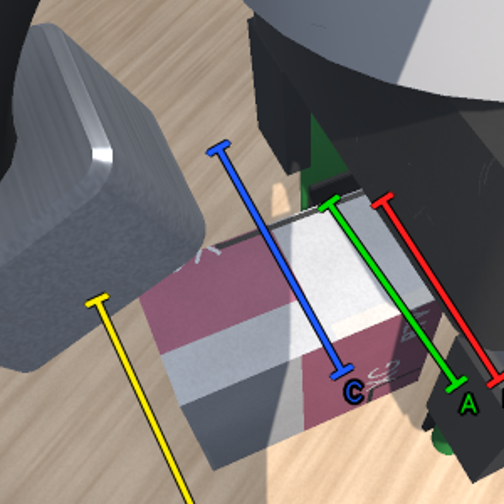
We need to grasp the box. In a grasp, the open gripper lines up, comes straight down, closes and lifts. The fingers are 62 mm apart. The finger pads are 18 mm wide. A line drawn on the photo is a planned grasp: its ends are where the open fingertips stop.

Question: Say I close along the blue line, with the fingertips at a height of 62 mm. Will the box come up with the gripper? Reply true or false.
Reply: false
